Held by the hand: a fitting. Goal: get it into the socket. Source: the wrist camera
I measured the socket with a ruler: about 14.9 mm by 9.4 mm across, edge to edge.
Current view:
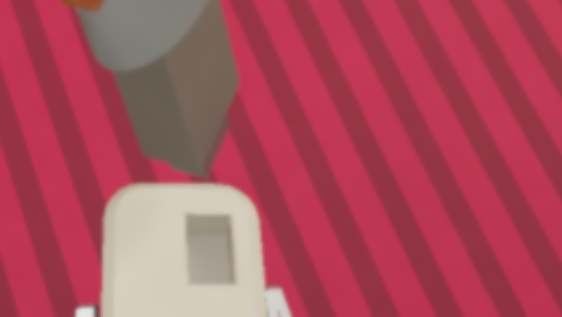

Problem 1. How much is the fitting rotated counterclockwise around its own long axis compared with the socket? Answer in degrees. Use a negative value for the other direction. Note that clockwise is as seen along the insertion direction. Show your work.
Across its leading end, its midline runs from (185, 144) to (218, 153)
Matched to the socket, that would run from (184, 150) to (219, 146)
So it's rolled about 25° clockwise
Answer: -25
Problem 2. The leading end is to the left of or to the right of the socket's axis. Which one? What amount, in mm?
Left, 4.1 mm
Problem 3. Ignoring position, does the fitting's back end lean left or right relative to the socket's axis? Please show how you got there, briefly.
Leading end at (201, 148)
30 mm back along its center line: (172, 52)
If it were straight, that would be at (211, 61)
The difference has a component of 39.5 px left
At about 5.54 px/mm, that's 39.5 / 5.54 = 7.1 mm
Its back end leans asin(7.1 / 30) = 14° that way, so its leading end points right
Answer: Left
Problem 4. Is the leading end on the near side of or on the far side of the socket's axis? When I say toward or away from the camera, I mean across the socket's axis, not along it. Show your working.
Leading end at (201, 148), socket at (209, 246)
Gap along the axis ≈ 15.8 mm
Pushed straight in, it lands at (197, 187)
Its miss has a component of 56.7 px to the far side
Scale that way ≈ 4.47 px/mm
Offset = 56.7 / 4.47 = 12.7 mm
Answer: Far side
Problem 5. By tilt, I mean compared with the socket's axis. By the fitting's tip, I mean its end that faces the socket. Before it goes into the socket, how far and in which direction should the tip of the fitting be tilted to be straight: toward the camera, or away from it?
3° away from the camera
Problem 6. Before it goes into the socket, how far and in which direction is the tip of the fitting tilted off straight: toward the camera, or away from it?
3° toward the camera
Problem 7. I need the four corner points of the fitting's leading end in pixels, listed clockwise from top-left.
(196, 119), (229, 128), (206, 178), (173, 169)
